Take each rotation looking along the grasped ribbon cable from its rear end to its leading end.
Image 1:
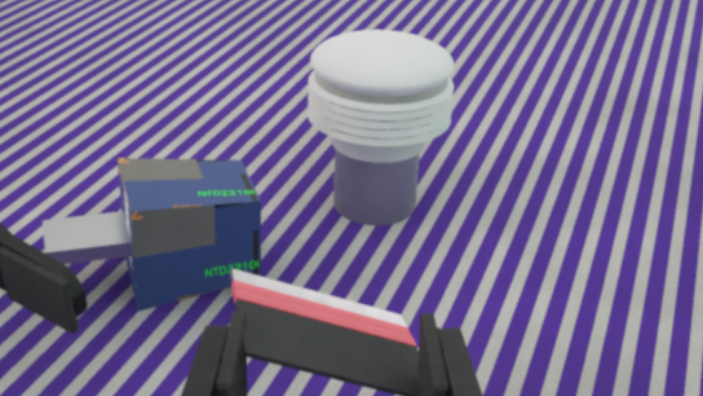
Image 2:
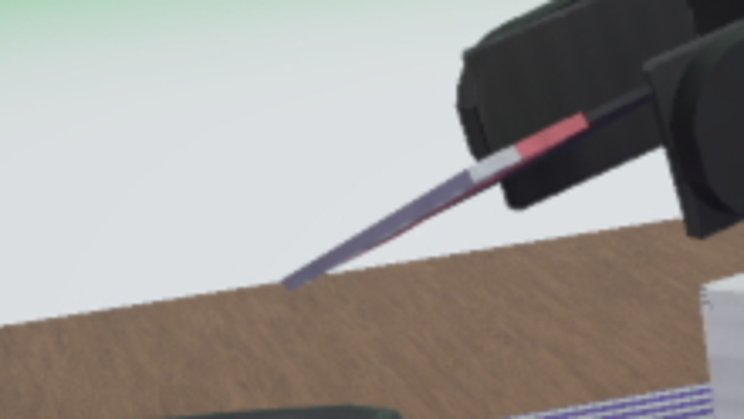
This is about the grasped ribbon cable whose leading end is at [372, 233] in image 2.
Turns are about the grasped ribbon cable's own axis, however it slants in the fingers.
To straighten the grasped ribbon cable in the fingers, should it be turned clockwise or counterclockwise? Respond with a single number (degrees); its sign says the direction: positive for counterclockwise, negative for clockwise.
19
